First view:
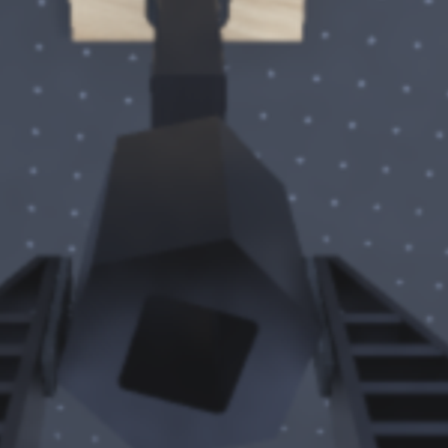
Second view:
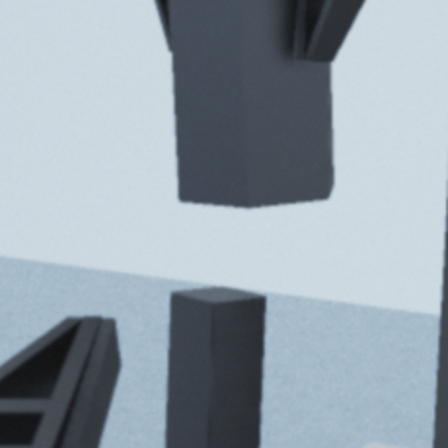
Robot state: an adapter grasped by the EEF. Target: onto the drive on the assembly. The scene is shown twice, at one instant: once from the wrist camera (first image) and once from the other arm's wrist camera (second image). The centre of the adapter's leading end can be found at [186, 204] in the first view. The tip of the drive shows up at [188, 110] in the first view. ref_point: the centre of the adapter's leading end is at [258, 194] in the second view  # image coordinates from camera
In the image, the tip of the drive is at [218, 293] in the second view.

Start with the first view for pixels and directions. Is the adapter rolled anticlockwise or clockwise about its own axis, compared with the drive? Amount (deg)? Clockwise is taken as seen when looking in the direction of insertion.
17.8° clockwise

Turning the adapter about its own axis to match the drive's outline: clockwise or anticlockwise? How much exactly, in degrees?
17.8° anticlockwise

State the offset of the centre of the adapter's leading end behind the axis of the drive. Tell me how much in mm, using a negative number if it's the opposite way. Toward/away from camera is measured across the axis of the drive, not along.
8.2

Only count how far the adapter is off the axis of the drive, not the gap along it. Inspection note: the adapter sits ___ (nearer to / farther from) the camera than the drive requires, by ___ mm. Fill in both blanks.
Farther from, 8.2 mm

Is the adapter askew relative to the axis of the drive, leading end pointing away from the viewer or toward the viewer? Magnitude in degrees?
5.8° away
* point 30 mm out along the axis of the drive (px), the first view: [188, 198]
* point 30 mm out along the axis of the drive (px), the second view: [225, 125]
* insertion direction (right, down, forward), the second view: [-0.05, 0.99, 0.09]
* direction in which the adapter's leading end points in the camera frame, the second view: [0.02, 0.99, 0.17]
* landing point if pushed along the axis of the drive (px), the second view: [254, 290]
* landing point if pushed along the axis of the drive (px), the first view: [186, 154]

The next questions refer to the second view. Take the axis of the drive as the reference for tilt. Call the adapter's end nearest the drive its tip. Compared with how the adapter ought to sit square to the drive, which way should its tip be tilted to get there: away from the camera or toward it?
Toward it
